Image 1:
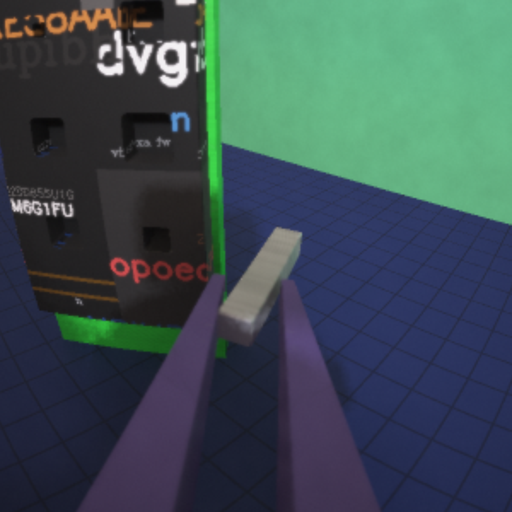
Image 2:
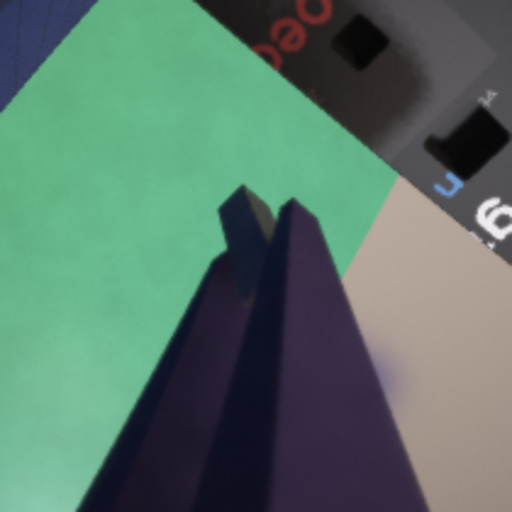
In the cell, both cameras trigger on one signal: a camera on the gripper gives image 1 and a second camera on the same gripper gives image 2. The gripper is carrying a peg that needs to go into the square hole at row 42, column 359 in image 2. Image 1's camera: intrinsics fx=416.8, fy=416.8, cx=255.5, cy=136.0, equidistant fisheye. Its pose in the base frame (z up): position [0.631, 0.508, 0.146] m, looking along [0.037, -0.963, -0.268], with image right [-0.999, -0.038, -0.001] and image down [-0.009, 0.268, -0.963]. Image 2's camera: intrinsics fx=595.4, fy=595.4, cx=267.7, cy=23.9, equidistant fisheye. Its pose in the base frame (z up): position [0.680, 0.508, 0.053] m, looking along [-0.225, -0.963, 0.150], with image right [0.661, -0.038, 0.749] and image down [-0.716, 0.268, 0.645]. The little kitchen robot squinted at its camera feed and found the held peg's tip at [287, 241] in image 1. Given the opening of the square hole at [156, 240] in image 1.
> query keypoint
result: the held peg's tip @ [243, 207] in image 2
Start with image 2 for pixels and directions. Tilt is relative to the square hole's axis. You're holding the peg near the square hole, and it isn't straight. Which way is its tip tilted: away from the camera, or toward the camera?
away

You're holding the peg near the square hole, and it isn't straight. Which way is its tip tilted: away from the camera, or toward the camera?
away

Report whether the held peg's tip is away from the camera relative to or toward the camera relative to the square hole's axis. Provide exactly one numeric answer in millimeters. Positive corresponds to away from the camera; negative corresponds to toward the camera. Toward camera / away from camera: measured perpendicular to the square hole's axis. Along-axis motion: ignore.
30.8

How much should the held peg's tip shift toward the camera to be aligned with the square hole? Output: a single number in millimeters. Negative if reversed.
30.8

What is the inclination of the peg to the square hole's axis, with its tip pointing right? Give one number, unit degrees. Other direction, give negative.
-12
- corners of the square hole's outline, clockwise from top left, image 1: [141, 226], [169, 228], [171, 253], [144, 251]
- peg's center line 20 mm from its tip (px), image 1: [263, 281]
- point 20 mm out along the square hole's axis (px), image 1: [137, 278]
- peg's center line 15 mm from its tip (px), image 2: [253, 237]
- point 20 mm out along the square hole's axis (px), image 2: [374, 82]
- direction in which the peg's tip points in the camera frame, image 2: [-0.16, -0.04, 0.99]
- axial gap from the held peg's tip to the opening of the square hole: 6.5 mm
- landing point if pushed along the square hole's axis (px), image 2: [245, 190]
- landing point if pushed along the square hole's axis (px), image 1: [287, 229]

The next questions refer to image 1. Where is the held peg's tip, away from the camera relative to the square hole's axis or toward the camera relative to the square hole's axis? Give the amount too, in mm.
13.7 mm toward

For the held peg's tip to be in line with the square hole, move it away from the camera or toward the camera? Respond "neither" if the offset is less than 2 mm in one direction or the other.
away
